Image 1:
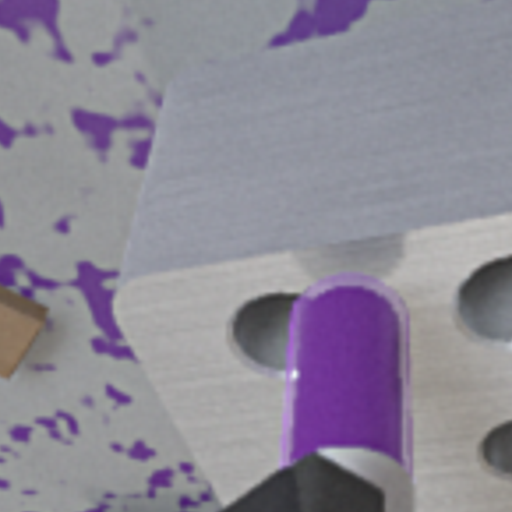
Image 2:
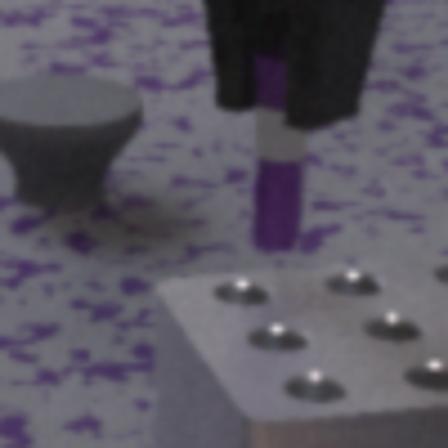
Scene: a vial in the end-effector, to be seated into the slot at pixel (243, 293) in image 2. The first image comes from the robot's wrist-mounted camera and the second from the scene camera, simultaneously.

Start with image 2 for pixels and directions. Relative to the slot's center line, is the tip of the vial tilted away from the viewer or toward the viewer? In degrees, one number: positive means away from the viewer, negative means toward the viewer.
-2
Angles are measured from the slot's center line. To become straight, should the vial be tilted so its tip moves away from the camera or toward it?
It should be tilted so its tip moves away from the camera.
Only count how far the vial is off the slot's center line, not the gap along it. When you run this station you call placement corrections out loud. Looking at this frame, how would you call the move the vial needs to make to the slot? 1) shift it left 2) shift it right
1
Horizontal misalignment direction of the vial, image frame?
right
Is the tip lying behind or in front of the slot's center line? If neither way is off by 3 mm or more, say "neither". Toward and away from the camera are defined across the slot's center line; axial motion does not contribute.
behind
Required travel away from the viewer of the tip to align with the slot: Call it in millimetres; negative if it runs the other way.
-10.9
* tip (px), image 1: (350, 315)
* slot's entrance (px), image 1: (286, 338)
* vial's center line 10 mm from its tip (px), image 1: (348, 387)
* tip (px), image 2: (275, 248)
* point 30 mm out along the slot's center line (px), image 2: (248, 167)
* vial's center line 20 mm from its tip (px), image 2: (279, 163)
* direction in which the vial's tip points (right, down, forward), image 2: [-0.02, 0.93, 0.37]
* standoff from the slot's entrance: 6.9 mm
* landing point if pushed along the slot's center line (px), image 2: (274, 276)
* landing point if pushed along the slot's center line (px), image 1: (352, 269)
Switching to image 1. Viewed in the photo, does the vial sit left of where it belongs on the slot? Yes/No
No
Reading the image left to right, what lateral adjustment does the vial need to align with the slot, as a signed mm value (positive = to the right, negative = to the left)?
-6.7 mm
